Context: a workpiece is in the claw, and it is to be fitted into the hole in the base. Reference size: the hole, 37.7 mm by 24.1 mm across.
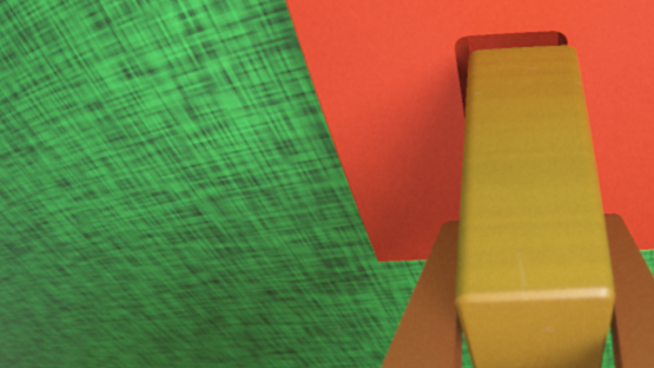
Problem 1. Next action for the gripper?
Shift the workpiece 2 mm left and 1 mm to the near side. Then slide it straight in.

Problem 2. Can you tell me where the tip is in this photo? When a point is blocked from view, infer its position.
(525, 111)

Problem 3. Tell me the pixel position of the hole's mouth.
(515, 103)

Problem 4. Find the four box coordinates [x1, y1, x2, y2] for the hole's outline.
[452, 30, 568, 165]

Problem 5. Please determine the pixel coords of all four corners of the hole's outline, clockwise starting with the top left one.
(452, 36), (568, 30), (567, 160), (471, 165)

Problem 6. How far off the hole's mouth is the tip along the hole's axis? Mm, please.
2 mm

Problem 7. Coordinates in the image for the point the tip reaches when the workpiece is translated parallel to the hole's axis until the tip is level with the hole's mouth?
(525, 105)

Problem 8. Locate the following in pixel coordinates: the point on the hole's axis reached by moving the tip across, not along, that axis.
(515, 109)
